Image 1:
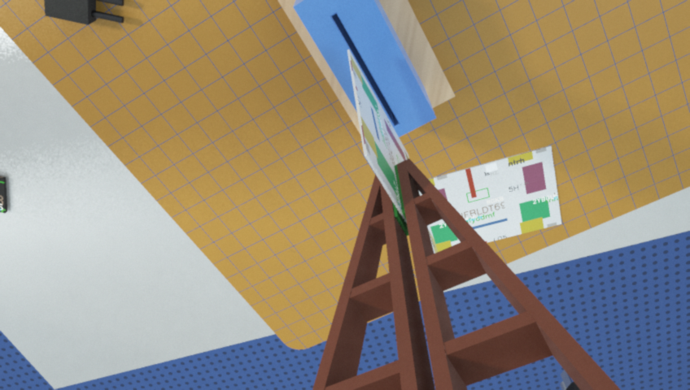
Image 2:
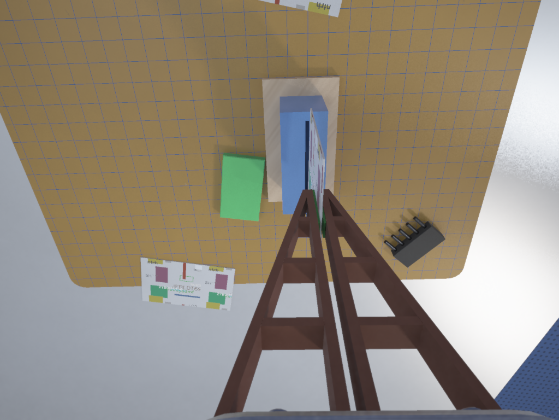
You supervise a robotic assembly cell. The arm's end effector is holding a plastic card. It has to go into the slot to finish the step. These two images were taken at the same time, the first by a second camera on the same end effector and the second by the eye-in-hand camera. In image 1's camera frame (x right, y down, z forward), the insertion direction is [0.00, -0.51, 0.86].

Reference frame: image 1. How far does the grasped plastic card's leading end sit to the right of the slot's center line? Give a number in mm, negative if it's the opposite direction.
3.2

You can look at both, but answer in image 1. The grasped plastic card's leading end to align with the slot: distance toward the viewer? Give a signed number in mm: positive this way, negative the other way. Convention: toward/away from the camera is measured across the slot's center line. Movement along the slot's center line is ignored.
10.6

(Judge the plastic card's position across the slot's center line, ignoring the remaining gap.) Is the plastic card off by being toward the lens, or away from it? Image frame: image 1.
Away from the lens, 10.6 mm.

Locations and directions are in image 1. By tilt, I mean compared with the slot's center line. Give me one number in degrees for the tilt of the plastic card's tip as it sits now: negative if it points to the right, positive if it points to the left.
+2°

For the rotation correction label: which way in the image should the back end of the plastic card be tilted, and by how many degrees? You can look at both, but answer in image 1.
Left, 2°

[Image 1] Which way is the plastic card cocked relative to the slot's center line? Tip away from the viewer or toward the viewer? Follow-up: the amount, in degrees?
Toward, 3 deg

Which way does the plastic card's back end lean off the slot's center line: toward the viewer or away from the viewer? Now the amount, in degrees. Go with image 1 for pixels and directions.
Away, 3 deg
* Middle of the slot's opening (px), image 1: (367, 73)
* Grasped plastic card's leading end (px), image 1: (379, 104)
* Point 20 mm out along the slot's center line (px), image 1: (369, 89)
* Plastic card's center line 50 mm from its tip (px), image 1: (394, 164)
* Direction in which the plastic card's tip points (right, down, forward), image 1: [-0.05, -0.55, 0.84]
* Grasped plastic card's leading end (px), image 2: (309, 153)
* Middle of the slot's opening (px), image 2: (307, 163)
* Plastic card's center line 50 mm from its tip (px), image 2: (315, 186)
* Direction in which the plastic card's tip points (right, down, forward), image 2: [0.02, -0.46, 0.89]
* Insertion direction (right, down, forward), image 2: [0.00, -0.51, 0.86]
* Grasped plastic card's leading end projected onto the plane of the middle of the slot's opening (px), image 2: (308, 146)
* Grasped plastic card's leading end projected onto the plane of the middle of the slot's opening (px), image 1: (377, 95)

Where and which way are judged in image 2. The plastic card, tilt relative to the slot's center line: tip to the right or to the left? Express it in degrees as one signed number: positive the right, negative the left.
1
